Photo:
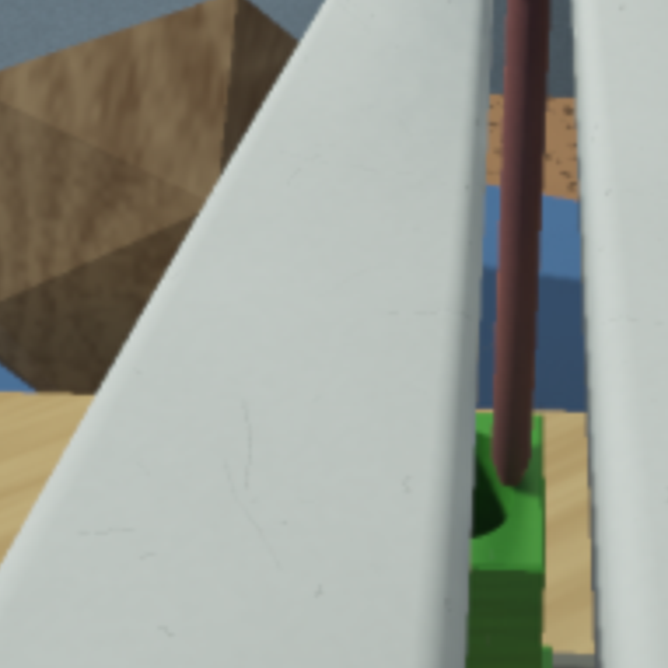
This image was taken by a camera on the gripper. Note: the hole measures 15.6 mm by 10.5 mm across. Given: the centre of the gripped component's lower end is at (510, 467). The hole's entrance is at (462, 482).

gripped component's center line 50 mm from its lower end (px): (526, 56)
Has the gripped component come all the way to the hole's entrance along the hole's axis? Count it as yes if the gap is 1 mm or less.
yes
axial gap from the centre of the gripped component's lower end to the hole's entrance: 0.5 mm
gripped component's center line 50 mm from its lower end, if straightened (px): (523, 55)
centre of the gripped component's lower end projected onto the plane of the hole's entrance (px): (510, 471)
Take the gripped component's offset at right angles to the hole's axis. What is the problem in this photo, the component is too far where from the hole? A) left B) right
B
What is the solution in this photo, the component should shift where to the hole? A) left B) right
A
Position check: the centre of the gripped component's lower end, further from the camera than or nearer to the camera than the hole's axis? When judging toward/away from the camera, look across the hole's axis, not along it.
further
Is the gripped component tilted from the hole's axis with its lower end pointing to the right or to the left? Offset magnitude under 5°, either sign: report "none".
none
